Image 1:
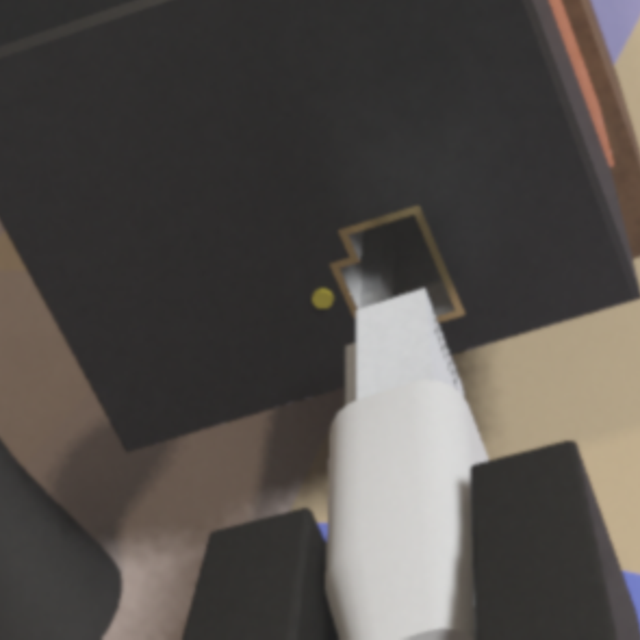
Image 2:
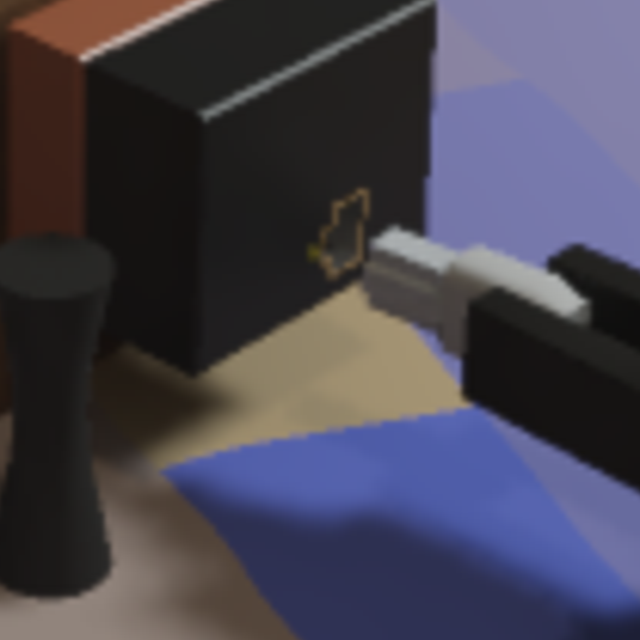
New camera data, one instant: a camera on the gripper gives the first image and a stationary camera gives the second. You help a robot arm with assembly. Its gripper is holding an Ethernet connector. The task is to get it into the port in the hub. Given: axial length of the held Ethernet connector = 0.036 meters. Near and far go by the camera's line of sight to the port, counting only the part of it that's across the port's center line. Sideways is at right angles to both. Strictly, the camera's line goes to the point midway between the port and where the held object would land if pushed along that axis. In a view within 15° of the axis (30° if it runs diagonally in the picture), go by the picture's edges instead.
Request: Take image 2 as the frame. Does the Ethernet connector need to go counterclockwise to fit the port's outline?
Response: Yes
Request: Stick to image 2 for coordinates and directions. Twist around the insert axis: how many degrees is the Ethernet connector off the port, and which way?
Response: 2°, clockwise
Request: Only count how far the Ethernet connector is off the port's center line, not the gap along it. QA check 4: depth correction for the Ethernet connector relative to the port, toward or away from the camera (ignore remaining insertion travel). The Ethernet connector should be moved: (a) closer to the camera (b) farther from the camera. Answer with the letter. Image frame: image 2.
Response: a
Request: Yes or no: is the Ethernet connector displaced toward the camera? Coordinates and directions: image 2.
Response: No
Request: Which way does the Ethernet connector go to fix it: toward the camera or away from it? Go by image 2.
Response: Toward the camera, 1.8 mm.
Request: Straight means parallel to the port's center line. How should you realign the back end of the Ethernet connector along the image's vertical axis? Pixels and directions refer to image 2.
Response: Tilt it down
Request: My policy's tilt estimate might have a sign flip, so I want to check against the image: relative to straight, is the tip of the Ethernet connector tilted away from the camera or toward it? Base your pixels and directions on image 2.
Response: The tip is tilted toward the camera.
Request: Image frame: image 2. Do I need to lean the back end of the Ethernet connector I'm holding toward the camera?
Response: Yes.
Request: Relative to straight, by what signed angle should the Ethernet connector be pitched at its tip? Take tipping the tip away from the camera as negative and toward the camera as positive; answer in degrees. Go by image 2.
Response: -3°
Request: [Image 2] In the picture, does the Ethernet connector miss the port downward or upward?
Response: It misses downward in the picture.
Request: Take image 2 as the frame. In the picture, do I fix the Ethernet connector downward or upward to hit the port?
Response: Fix it upward in the picture.
